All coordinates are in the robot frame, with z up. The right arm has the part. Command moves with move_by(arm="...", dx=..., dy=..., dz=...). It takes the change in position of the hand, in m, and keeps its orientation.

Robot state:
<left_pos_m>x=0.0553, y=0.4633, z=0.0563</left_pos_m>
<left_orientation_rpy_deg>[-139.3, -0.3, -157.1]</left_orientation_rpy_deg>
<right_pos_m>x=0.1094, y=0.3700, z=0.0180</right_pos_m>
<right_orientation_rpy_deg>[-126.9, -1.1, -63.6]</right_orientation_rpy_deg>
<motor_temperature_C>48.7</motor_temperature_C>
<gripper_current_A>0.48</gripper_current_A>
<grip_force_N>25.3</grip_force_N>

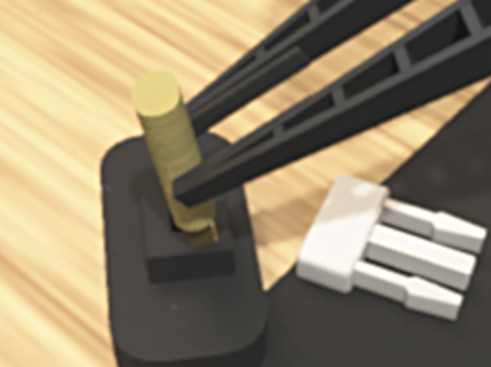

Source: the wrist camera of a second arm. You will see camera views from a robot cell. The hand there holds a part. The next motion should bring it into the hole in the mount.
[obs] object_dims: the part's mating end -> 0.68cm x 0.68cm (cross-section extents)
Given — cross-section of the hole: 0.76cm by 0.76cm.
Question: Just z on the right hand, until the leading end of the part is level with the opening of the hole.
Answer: move_by(arm="right", dx=0.0000, dy=0.0000, dz=-0.0007)

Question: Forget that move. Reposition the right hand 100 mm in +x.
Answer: move_by(arm="right", dx=0.1000, dy=0.0000, dz=0.0000)
